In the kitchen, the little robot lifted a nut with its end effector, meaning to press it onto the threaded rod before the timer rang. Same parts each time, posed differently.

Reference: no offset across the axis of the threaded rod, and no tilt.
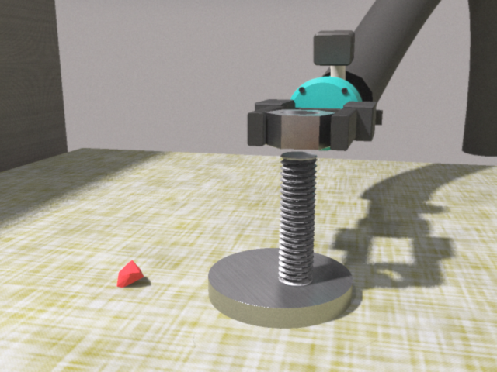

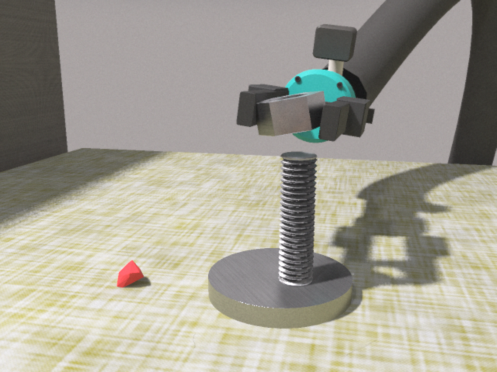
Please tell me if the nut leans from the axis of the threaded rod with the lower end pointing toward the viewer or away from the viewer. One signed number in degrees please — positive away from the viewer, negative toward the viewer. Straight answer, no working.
0
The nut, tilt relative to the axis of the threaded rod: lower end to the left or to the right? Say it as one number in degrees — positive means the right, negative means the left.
11
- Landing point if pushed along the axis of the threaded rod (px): (292, 153)
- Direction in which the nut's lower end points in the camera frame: [0.18, 0.96, 0.22]
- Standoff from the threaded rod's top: 16 mm

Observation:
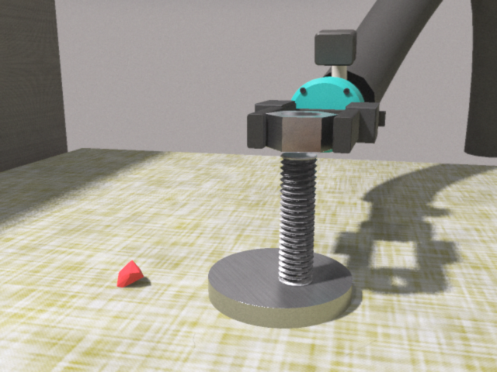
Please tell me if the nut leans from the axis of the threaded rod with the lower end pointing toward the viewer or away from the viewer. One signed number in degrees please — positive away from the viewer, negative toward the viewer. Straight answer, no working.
0
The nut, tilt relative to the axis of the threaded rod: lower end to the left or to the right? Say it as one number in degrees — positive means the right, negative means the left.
0
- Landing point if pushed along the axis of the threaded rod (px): (300, 157)
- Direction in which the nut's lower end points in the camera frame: [-0.01, 0.97, 0.24]
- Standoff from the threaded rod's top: 6 mm

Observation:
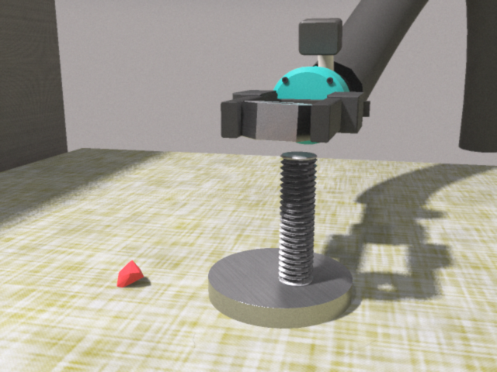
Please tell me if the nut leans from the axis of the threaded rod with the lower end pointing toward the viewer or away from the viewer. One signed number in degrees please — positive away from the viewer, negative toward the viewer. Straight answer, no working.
-3
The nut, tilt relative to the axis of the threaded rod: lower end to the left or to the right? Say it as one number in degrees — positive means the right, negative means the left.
-2
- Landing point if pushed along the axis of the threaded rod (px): (276, 160)
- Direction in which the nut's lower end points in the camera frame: [-0.05, 0.98, 0.19]
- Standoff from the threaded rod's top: 14 mm

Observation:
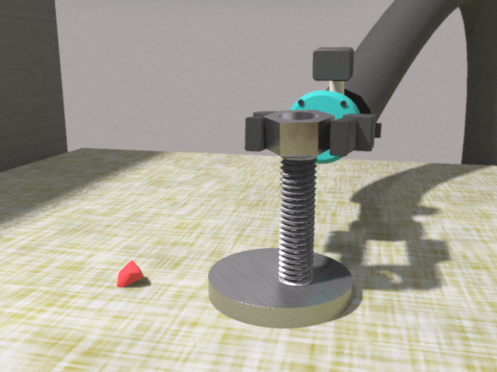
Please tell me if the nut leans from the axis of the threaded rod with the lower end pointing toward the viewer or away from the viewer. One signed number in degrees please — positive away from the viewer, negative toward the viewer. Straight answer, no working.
6
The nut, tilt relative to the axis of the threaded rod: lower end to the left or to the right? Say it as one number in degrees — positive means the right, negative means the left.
2
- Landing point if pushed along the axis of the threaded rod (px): (298, 155)
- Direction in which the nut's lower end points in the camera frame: [0.03, 0.94, 0.33]
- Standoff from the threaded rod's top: 5 mm

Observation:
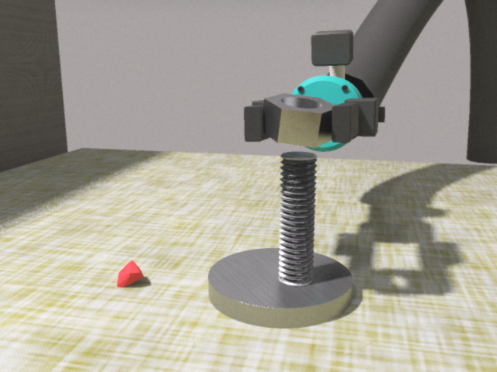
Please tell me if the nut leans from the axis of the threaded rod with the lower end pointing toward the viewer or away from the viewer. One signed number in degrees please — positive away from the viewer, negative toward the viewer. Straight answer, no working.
10
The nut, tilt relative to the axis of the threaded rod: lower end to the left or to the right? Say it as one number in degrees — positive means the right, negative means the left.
-6
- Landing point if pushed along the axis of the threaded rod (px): (296, 157)
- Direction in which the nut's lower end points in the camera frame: [-0.10, 0.91, 0.40]
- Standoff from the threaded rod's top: 14 mm

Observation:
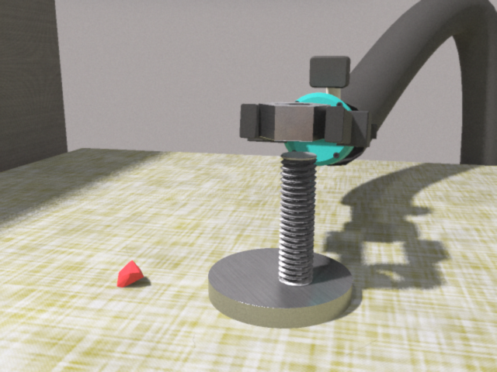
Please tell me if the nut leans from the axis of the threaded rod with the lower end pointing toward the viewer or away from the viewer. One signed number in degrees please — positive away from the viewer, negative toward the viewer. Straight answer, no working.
-1
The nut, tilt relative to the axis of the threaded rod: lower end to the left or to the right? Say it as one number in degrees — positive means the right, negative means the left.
0
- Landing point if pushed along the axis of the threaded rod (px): (292, 155)
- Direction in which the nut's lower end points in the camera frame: [-0.01, 0.97, 0.22]
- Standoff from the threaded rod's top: 12 mm

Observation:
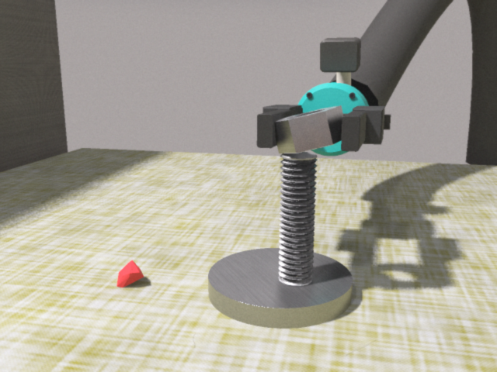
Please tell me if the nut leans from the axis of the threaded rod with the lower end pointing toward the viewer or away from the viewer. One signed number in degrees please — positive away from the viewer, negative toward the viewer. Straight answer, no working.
-3
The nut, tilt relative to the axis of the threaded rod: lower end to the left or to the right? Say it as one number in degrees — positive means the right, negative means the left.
15
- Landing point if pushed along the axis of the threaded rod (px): (312, 155)
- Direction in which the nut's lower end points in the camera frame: [0.24, 0.96, 0.16]
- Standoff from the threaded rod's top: 6 mm
